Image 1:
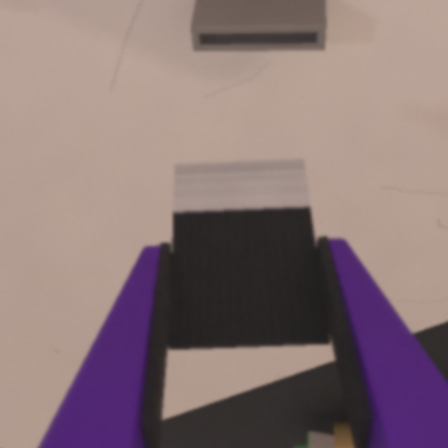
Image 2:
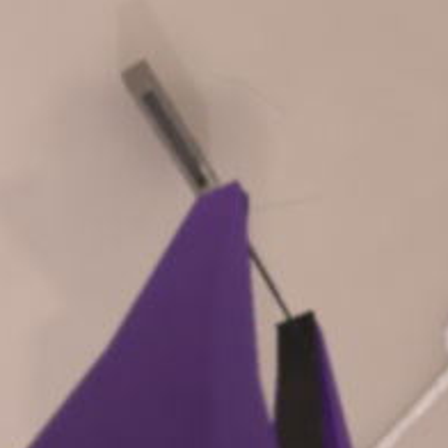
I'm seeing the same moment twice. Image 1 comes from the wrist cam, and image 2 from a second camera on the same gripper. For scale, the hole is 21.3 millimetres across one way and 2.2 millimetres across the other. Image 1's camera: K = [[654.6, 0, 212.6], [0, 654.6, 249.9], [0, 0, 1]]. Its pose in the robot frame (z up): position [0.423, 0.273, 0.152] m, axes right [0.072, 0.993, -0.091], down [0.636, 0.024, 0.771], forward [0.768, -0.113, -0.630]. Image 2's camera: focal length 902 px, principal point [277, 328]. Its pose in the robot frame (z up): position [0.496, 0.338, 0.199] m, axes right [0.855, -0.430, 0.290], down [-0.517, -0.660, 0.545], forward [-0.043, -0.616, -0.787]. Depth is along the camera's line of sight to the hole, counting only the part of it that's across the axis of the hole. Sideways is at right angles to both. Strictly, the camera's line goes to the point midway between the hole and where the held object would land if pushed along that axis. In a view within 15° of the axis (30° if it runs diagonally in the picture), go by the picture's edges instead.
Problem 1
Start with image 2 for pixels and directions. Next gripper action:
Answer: Swing the held piece's tail end 6° farther from the camera, pivoting on its tip. Shift the held piece 2.1 mm left and 1.4 mm closer to the camera. Then guide it straight in.
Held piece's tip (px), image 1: [238, 163]
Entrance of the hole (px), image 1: [257, 39]
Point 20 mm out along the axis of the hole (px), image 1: [252, 109]
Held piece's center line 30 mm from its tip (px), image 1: [248, 327]
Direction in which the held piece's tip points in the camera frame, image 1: [-0.01, -0.77, 0.63]
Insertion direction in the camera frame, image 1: [0.09, -0.77, 0.63]
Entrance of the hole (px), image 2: [177, 141]
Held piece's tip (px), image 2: [232, 218]
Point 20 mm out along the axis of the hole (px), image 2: [202, 188]
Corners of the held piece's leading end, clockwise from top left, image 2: [199, 166], [204, 163], [263, 265], [258, 268]
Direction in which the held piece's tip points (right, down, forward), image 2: [-0.25, -0.47, 0.85]
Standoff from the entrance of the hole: 30.7 mm
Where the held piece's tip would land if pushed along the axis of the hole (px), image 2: [190, 142]
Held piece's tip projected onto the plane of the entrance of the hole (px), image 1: [249, 49]
